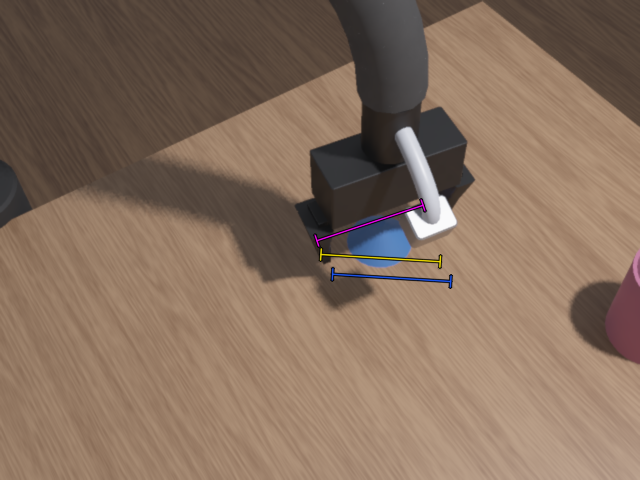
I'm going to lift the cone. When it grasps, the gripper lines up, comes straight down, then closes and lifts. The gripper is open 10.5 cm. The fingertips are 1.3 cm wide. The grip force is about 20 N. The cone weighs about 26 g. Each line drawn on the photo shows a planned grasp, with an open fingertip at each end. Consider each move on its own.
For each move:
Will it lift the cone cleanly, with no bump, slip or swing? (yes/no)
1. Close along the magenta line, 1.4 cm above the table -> no
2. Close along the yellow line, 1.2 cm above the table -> no
